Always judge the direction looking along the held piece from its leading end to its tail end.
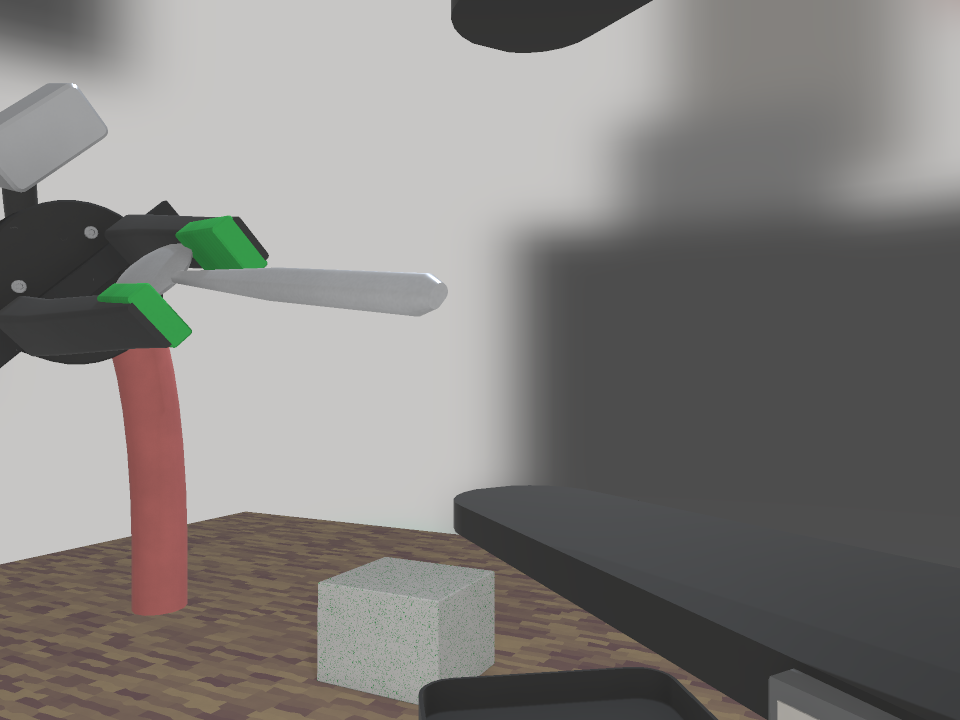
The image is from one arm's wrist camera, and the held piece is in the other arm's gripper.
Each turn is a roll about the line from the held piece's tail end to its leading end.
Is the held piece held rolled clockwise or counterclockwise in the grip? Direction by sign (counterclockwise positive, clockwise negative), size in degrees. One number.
6.0
